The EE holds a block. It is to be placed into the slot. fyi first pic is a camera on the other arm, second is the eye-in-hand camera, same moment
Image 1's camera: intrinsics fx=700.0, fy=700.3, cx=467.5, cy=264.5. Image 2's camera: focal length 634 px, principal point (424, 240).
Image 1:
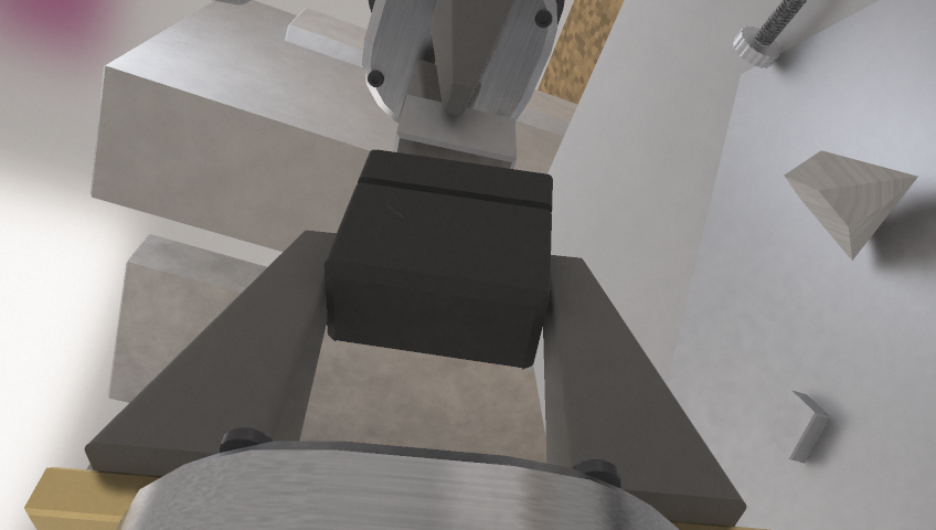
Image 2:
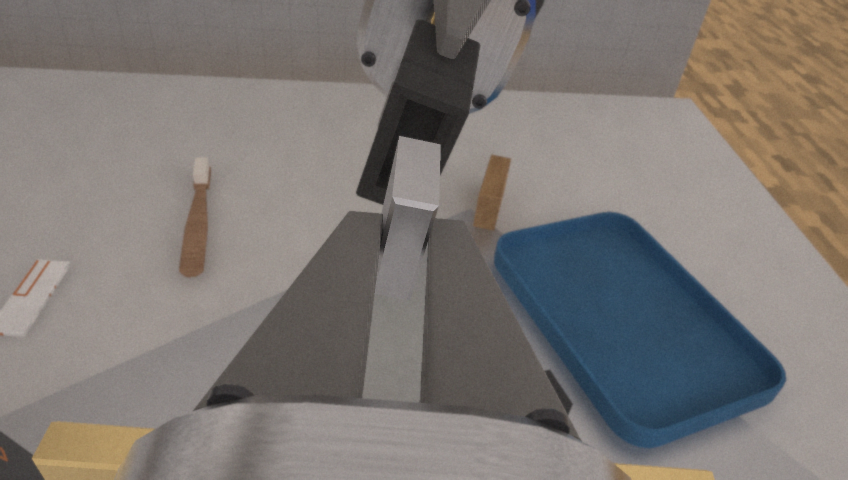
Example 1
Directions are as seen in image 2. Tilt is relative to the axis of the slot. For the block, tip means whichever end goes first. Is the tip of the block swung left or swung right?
It's swung left.
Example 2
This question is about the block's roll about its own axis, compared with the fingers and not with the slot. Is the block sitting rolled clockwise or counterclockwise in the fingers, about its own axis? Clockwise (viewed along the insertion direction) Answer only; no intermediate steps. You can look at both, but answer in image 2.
Clockwise
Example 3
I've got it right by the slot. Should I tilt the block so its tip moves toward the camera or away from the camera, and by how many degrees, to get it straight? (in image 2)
Tip toward the camera, 3°
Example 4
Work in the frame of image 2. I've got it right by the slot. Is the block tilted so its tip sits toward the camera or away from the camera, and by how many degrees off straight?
Tip away from the camera, 3°
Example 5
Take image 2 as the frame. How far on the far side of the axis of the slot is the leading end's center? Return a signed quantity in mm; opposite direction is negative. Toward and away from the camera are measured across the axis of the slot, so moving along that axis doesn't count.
-2.4
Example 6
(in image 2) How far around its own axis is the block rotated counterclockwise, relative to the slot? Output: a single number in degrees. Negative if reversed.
6
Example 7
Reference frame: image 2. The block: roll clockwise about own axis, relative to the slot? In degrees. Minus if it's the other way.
-6
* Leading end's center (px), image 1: (452, 164)
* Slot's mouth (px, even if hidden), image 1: (457, 199)
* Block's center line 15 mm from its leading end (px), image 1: (456, 133)
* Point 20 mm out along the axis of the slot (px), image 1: (468, 145)
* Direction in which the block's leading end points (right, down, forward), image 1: [-0.04, 0.58, -0.81]
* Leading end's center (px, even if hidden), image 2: (407, 187)
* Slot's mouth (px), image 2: (408, 156)
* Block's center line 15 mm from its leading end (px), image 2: (403, 232)
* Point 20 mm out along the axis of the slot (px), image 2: (393, 211)
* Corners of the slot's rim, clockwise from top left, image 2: (406, 103), (447, 118), (410, 203), (373, 190)
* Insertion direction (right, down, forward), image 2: [0.14, -0.68, 0.72]
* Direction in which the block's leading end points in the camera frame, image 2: [0.03, -0.66, 0.75]
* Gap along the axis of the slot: 13.7 mm
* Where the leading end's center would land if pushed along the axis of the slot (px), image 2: (417, 150)
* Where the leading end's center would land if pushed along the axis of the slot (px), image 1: (444, 202)
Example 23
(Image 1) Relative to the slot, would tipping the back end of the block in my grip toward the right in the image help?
Yes
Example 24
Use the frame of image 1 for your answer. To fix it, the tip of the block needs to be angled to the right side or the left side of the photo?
It needs to be angled to the left side.
